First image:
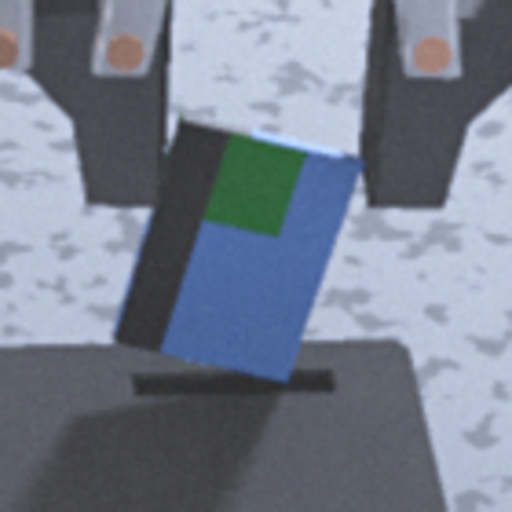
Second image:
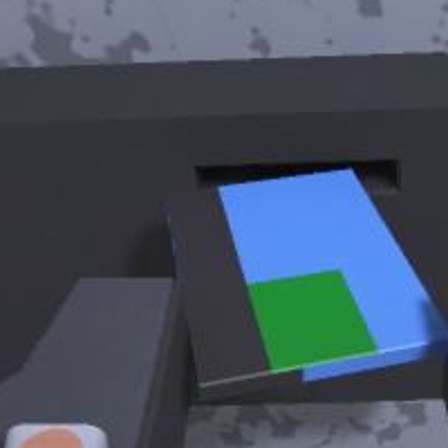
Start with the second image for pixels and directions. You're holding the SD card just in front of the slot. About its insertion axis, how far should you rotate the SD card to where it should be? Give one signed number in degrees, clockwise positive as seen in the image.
-2.3°

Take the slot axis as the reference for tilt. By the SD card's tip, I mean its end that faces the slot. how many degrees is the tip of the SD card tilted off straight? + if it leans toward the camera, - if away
-2.0°

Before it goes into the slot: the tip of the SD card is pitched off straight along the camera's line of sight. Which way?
Away from the lens

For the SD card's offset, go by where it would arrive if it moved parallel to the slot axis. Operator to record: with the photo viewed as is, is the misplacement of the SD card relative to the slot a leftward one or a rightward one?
Leftward

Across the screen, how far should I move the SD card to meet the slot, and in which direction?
4.6 mm to the right

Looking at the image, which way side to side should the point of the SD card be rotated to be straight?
Right

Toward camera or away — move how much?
0.7 mm away from the camera.

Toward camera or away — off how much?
0.7 mm toward the camera.
